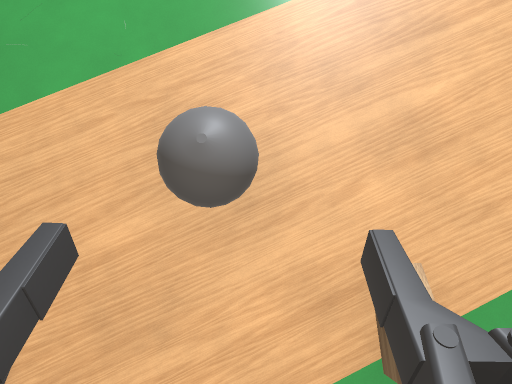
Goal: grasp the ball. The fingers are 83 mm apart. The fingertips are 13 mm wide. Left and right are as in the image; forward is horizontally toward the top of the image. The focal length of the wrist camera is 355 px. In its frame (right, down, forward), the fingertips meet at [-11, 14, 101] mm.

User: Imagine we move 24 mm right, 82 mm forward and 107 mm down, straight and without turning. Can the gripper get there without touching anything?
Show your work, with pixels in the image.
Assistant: Path of the gripper's tip: [218, 242] to [276, 129]
Height above the table: 111 mm to 4 mm
After 76 mm, a finger hits the ball at [175, 168].
Answer: No
